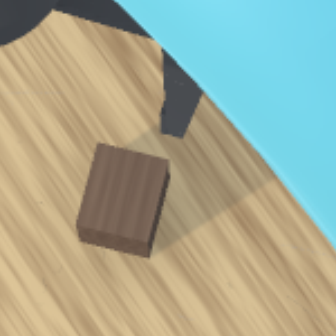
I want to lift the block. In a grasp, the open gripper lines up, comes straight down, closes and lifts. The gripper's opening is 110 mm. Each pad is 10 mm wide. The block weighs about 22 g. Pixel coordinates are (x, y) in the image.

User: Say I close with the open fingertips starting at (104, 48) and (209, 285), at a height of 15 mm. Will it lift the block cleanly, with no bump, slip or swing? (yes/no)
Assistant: no
